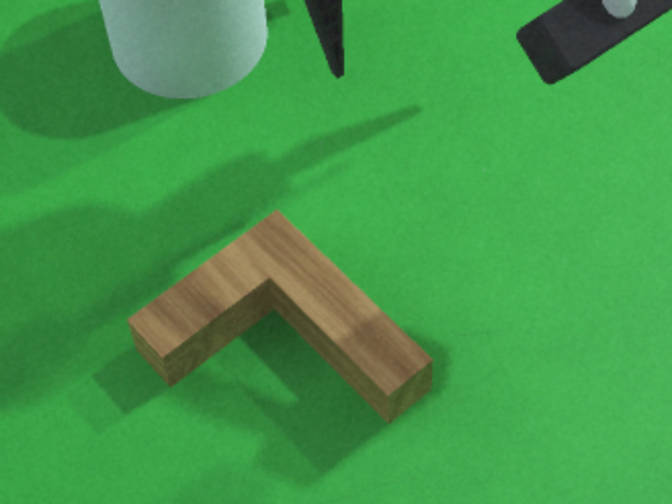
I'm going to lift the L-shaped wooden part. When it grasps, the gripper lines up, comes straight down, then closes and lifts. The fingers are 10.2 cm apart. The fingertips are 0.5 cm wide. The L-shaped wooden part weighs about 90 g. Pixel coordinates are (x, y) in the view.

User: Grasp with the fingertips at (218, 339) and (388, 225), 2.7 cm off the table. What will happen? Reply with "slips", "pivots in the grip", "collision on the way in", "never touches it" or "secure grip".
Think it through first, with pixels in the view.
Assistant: Way in: clear.
The fingers overlap it by 0.3 cm from their tips.
Width at the pads: 2.7 cm
Once gripped, the pads press on it head-on.
Weight: about 90 g
Center of mass: (283, 314), 1.7 cm horizontally from the middle of where it's gripped
The pads can hold that.
Answer: secure grip
